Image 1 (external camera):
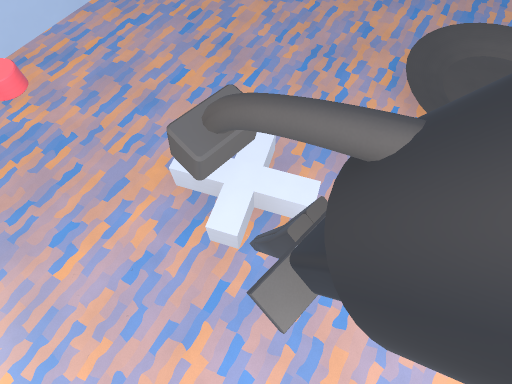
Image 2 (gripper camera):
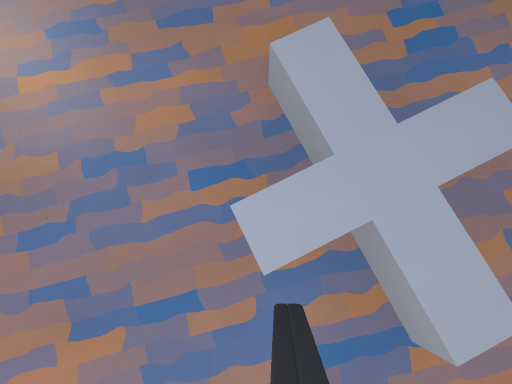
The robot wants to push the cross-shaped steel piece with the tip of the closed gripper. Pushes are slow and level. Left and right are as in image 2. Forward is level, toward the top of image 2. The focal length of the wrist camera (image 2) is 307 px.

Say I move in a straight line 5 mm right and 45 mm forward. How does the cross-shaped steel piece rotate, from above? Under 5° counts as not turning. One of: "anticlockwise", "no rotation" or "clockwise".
clockwise

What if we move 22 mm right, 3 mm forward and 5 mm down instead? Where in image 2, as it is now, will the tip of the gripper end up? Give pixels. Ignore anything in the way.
(343, 302)
